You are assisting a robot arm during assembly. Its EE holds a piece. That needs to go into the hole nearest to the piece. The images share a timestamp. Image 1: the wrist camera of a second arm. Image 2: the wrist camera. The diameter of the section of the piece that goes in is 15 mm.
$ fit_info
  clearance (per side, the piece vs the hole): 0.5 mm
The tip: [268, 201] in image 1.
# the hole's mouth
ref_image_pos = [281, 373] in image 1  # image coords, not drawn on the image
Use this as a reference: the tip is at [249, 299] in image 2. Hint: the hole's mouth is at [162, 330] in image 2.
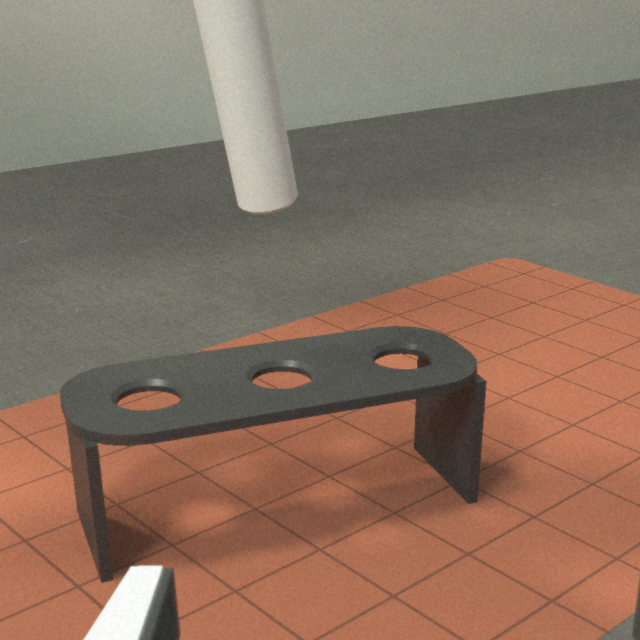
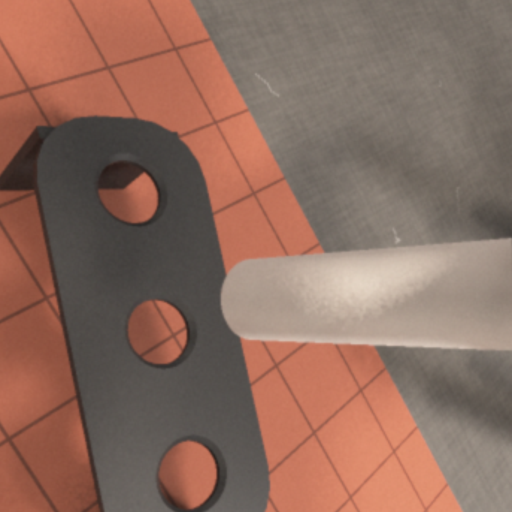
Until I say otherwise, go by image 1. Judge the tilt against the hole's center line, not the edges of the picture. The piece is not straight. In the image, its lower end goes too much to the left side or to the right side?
right
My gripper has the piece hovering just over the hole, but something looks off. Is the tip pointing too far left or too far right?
Too far right.
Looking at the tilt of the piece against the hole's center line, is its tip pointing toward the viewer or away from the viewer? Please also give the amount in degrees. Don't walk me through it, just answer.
away, 9.9°
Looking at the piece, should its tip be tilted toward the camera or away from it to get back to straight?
toward
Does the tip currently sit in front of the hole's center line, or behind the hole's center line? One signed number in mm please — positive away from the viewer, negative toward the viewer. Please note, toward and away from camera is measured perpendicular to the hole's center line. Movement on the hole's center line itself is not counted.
+3.3
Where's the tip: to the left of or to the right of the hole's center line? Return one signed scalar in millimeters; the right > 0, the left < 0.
-2.3
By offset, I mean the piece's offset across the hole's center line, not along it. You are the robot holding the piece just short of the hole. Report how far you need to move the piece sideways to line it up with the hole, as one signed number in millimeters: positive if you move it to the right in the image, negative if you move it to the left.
+2.3 mm
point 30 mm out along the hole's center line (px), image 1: [279, 264]
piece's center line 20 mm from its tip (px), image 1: [252, 124]
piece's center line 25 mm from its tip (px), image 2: [349, 297]
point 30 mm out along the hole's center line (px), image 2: [224, 306]
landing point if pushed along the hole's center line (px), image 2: [148, 337]
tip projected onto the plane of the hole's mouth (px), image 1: [272, 369]
